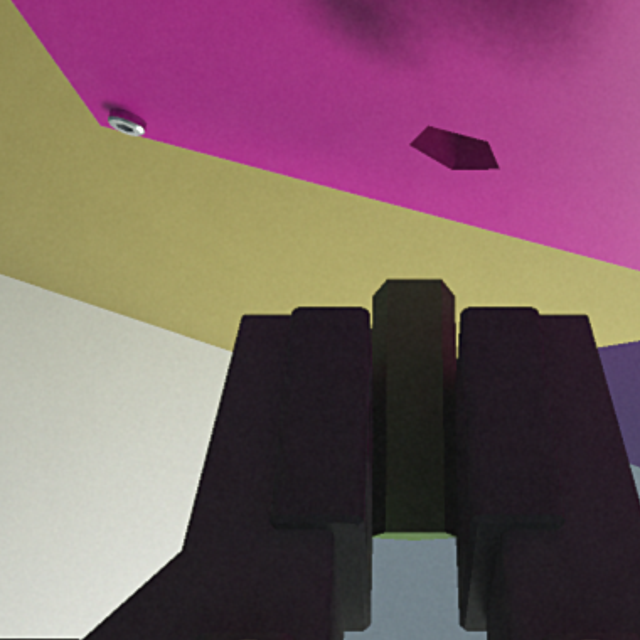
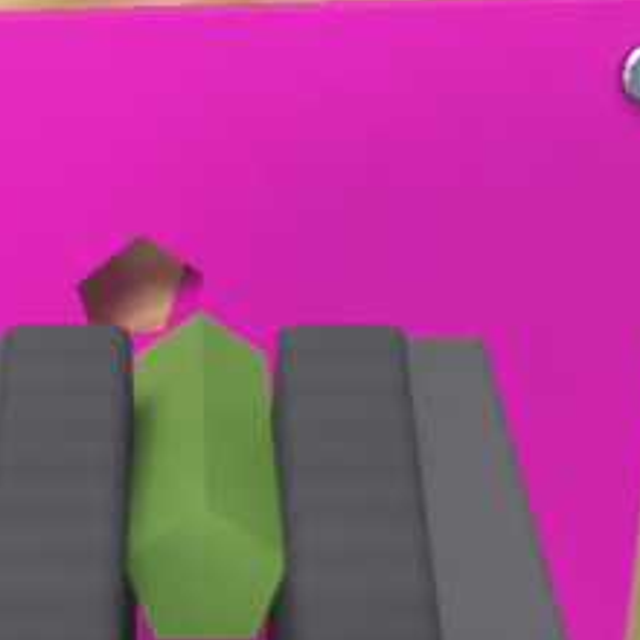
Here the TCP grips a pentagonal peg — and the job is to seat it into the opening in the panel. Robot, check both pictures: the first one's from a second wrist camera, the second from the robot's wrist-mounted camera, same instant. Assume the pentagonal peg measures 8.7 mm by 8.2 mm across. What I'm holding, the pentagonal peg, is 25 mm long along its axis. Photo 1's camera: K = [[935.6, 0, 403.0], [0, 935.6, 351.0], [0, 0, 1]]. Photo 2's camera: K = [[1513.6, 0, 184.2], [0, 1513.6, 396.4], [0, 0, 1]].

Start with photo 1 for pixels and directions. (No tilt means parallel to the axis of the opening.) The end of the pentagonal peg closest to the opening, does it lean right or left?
It leans left.
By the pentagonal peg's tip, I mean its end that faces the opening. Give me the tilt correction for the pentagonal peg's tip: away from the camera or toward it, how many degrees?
Toward the camera, 6°
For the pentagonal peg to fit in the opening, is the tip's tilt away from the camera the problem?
Yes
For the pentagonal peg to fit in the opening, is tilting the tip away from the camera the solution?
No
